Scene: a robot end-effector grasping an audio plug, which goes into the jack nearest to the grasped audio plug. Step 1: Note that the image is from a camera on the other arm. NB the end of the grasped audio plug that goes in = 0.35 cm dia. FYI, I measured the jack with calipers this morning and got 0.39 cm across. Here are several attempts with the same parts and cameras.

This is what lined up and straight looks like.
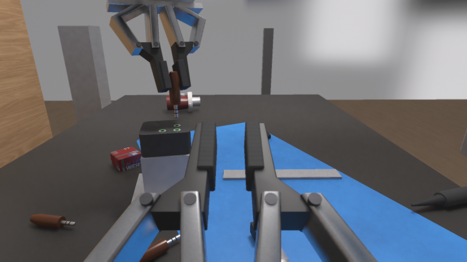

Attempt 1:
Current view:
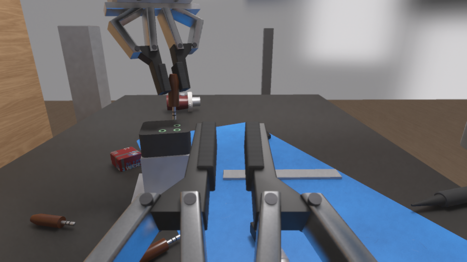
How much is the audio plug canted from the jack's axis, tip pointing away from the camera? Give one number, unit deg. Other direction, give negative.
-3
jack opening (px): (177, 125)
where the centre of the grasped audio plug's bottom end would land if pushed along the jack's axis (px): (174, 125)
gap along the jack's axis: 6 mm

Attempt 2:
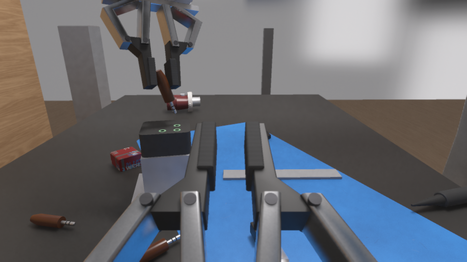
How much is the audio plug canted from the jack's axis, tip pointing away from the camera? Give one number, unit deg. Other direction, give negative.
+4
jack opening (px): (177, 125)
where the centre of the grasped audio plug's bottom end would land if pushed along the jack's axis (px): (176, 124)
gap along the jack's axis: 12 mm

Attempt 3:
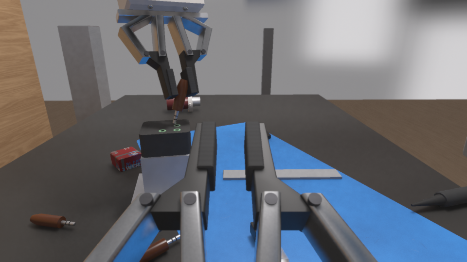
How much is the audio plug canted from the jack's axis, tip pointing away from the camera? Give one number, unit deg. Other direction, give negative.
-9
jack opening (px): (177, 125)
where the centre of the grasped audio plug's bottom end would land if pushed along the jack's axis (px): (174, 125)
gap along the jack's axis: 2 mm

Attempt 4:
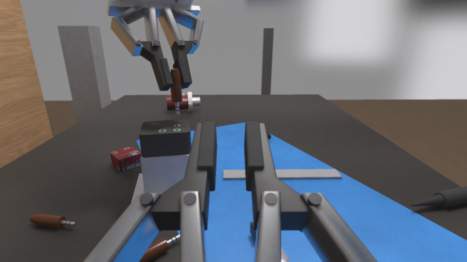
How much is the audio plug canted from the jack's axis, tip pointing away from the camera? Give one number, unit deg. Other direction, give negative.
0
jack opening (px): (177, 125)
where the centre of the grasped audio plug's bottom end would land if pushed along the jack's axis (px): (178, 124)
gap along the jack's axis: 11 mm

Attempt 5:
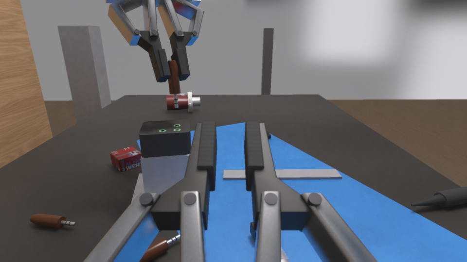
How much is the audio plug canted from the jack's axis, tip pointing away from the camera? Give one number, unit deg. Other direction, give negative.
-5
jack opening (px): (177, 125)
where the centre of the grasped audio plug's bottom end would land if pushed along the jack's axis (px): (178, 126)
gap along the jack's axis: 19 mm

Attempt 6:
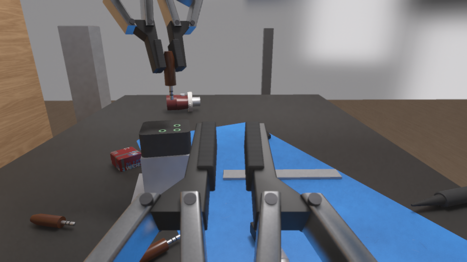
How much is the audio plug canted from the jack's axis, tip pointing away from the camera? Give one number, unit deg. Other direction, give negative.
0
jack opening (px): (177, 125)
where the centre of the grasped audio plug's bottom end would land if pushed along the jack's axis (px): (173, 126)
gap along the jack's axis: 27 mm

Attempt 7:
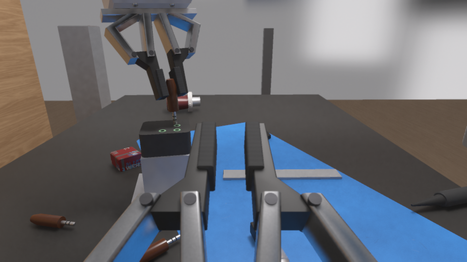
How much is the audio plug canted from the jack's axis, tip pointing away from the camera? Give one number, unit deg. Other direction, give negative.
+1
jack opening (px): (177, 125)
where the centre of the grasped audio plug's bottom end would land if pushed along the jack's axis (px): (175, 125)
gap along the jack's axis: 2 mm
